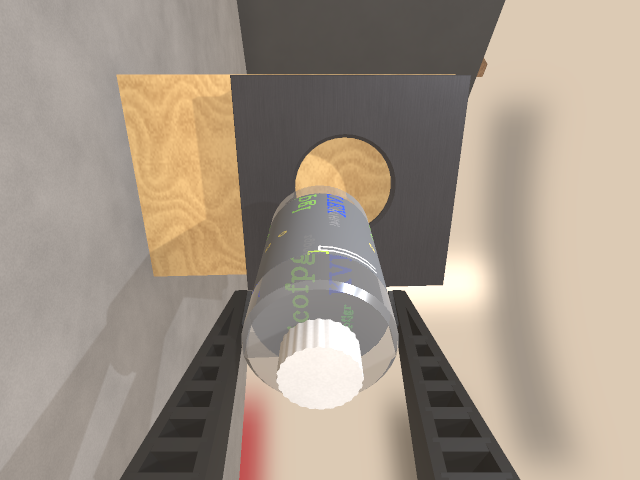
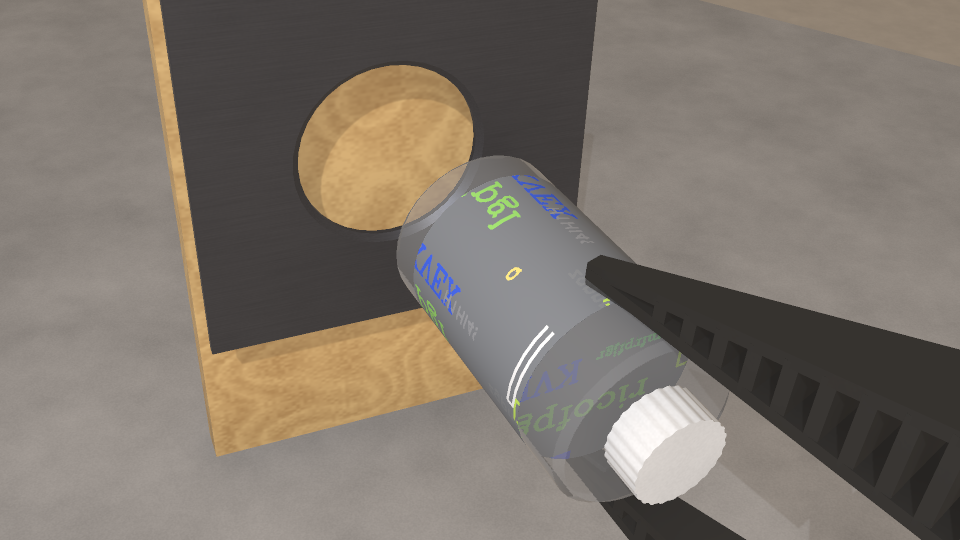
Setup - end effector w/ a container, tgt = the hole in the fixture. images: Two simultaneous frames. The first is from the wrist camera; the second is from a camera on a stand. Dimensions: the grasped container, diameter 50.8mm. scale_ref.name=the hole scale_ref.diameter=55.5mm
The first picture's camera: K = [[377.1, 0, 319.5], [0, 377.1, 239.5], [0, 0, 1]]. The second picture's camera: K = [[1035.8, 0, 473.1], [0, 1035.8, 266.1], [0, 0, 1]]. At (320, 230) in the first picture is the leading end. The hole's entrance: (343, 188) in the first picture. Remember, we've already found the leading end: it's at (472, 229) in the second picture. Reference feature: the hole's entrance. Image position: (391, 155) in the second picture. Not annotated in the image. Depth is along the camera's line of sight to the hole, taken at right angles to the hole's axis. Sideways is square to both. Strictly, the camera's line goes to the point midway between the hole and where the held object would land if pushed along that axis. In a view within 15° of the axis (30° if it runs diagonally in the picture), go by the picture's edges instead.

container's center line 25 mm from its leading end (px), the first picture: (320, 253)
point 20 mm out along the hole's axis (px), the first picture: (348, 197)
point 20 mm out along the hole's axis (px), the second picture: (414, 188)
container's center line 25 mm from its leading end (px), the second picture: (515, 277)
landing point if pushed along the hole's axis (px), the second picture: (442, 189)
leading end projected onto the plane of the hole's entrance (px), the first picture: (317, 216)
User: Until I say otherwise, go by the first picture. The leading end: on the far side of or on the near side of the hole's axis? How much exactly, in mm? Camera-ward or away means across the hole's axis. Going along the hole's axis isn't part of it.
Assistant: 12.0 mm to the far side
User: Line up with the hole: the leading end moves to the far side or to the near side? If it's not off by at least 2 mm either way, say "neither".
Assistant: near side
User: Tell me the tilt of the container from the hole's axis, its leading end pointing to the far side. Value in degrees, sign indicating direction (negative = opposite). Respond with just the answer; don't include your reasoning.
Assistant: -5
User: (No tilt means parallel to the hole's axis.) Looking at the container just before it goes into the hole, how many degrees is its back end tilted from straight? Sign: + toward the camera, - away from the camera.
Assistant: -5°
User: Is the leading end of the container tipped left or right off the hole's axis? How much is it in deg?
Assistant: 4° right
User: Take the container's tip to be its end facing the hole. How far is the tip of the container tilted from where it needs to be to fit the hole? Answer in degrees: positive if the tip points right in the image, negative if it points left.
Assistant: +4°
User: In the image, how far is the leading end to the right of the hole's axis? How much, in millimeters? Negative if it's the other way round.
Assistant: -18.8
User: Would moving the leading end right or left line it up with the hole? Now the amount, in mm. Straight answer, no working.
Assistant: 18.8 mm right
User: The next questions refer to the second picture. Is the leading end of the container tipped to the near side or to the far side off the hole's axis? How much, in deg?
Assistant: 5° to the near side
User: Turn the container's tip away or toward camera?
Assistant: away
